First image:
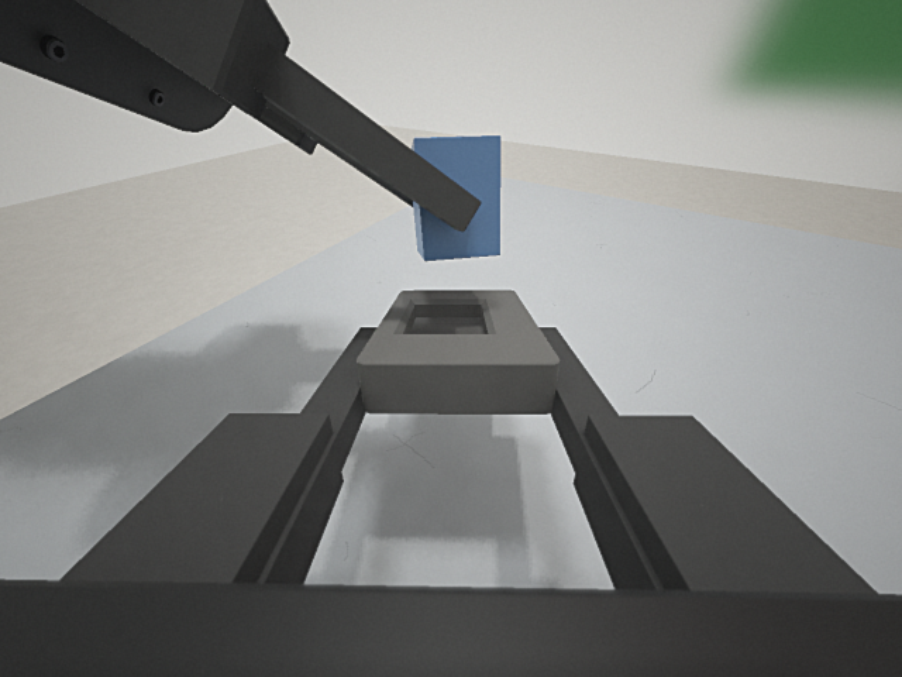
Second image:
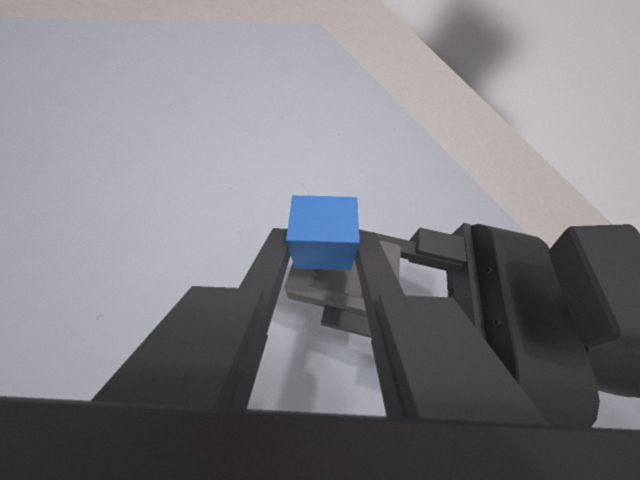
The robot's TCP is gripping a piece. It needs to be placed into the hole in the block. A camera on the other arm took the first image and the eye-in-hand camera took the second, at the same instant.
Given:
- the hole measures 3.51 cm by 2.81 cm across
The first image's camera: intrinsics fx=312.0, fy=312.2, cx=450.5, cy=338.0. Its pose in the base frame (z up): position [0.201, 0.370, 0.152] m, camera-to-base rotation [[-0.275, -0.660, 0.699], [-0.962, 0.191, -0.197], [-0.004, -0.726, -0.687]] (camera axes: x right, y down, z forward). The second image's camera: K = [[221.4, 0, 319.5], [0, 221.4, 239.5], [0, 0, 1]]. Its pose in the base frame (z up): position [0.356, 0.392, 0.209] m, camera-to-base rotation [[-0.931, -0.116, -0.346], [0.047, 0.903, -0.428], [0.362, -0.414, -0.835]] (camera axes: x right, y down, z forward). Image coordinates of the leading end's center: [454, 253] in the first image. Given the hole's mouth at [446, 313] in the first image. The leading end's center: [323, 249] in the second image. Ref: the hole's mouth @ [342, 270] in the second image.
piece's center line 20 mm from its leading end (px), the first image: [451, 196]
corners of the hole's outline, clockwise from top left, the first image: [414, 300], [481, 300], [489, 331], [400, 331]
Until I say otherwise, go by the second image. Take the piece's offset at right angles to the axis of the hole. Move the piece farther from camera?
No
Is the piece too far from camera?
Yes
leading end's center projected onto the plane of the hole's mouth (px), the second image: [322, 262]
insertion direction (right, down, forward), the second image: [-0.03, 0.51, 0.86]
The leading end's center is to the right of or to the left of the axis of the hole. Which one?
left
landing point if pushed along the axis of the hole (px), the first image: [454, 302]
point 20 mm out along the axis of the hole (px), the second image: [345, 258]
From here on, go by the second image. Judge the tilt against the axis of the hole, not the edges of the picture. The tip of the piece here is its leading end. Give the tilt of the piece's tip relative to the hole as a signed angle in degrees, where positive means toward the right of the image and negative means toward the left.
+2°
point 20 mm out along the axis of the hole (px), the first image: [445, 258]
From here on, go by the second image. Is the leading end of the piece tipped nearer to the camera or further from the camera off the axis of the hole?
further
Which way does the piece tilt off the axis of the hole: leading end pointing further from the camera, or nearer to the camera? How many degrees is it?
3° further
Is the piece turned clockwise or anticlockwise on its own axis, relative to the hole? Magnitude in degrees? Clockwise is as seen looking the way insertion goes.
11° anticlockwise
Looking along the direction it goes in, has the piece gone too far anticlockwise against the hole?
Yes
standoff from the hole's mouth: 19.6 mm
